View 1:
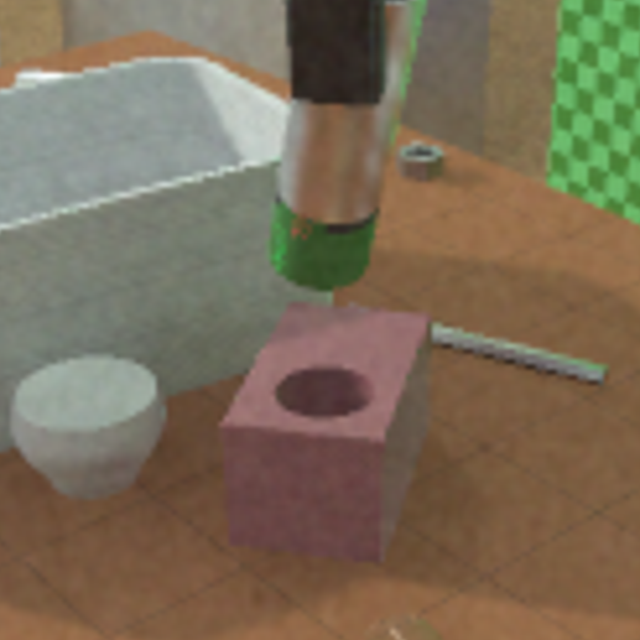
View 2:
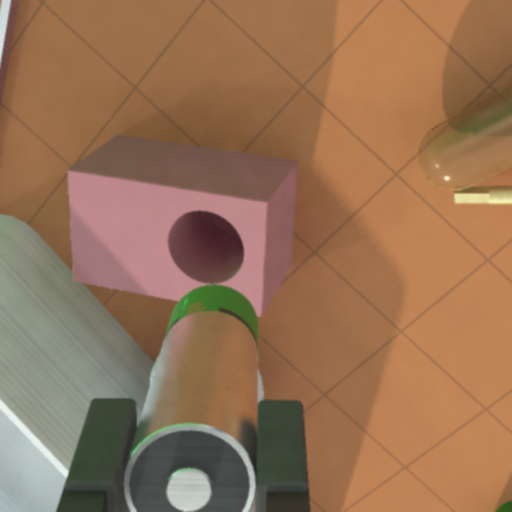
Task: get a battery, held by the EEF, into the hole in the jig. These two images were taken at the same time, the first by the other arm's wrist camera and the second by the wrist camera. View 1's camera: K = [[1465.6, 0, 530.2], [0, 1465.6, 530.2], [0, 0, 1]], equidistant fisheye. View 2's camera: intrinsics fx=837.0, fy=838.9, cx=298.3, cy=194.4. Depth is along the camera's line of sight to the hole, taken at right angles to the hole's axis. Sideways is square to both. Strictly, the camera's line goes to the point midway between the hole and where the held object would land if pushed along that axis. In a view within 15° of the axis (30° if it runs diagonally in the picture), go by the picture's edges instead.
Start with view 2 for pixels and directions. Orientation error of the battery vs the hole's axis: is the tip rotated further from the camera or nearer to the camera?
further
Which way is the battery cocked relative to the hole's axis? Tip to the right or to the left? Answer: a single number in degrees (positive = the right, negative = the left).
-8
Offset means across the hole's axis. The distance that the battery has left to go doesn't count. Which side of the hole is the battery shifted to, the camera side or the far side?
The camera side, 12.0 mm.
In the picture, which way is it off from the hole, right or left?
right
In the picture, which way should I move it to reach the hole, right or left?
left
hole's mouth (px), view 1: (324, 391)
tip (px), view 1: (318, 255)
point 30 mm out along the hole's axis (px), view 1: (323, 275)
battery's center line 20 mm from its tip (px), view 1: (331, 183)
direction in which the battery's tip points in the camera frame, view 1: [-0.23, 0.58, 0.78]
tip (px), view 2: (214, 325)
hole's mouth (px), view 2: (205, 247)
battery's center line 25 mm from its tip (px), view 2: (207, 368)
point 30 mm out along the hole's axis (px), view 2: (165, 297)
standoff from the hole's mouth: 0.0435 m
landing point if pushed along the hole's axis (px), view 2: (265, 247)
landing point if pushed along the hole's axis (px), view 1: (320, 434)
